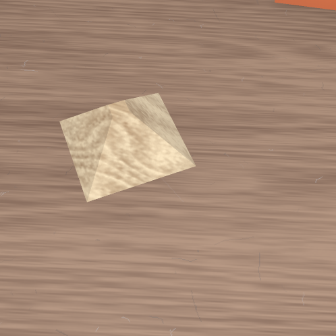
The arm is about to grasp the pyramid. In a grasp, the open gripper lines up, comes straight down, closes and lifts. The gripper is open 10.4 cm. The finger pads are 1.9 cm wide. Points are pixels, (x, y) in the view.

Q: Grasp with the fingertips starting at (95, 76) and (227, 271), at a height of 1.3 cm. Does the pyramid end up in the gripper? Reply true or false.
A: false
